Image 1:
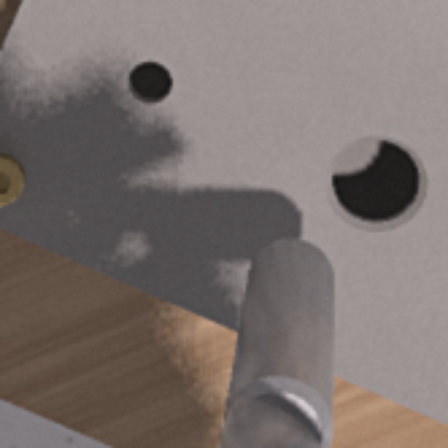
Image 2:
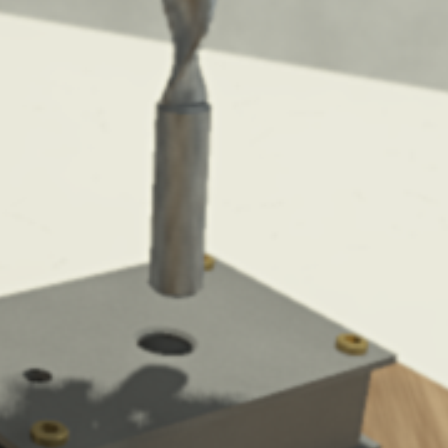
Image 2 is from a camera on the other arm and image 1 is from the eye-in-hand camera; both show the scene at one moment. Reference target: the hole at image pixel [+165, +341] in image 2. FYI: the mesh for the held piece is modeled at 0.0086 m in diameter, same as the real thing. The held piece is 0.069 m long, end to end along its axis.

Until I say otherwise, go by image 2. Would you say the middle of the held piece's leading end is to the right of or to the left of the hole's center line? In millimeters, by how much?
0.6 mm right

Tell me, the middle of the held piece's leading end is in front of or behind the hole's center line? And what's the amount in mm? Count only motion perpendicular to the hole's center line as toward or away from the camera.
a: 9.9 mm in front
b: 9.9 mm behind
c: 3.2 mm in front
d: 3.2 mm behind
a

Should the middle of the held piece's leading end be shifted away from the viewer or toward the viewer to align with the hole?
Away

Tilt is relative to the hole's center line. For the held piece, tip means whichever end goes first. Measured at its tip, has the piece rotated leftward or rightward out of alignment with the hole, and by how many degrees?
Rightward, 4°
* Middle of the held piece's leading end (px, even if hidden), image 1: [291, 276]
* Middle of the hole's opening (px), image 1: [376, 184]
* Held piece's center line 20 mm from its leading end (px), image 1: [283, 368]
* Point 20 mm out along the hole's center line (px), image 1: [387, 265]
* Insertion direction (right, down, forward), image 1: [0.03, -0.19, 0.98]
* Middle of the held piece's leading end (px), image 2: [175, 289]
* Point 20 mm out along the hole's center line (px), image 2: [178, 230]
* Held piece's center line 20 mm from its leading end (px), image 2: [180, 170]
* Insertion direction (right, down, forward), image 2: [-0.08, 0.93, 0.35]
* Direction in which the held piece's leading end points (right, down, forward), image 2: [-0.01, 0.94, 0.34]
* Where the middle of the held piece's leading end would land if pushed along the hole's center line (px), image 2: [165, 368]
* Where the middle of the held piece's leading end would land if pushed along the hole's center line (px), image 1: [292, 219]

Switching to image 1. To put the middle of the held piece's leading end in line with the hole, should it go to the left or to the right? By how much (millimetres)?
9.3 mm right
